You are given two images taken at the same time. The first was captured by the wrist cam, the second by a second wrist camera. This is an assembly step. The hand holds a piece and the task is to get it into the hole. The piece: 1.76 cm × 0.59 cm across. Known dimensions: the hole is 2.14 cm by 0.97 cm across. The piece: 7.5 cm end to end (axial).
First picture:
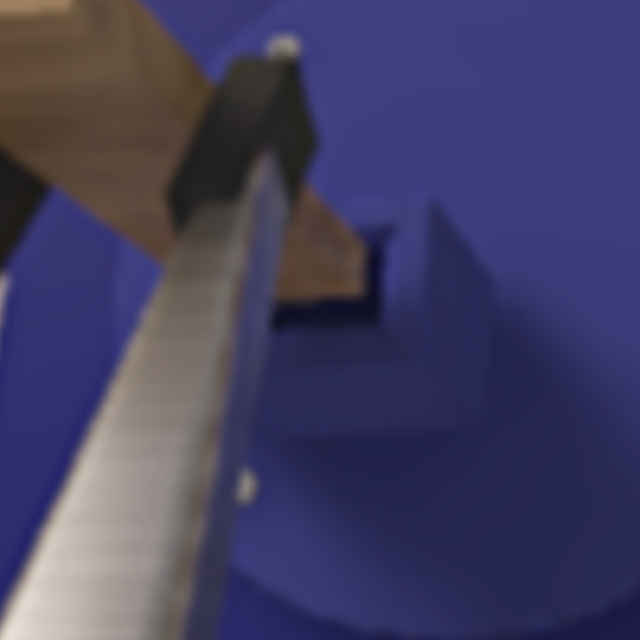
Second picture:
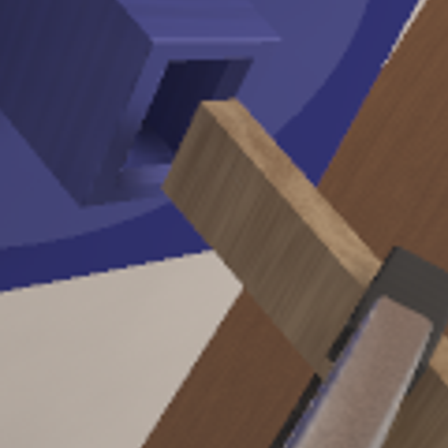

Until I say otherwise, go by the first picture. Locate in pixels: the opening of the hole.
[289, 285]

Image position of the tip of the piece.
[289, 274]

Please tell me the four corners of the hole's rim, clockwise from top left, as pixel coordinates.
[205, 250], [382, 241], [376, 322], [195, 330]

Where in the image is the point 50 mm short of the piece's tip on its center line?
[108, 112]

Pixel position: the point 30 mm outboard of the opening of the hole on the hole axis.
[194, 202]

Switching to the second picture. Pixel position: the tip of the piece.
[195, 140]

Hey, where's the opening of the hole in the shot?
[183, 123]

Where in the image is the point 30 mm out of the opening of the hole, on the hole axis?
[303, 263]

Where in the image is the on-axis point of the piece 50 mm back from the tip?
[401, 379]

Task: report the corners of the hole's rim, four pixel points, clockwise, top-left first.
[177, 70], [237, 68], [189, 171], [129, 178]

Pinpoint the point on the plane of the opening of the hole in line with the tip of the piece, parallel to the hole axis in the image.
[184, 127]

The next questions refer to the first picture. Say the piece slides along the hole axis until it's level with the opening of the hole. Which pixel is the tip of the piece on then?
[297, 281]
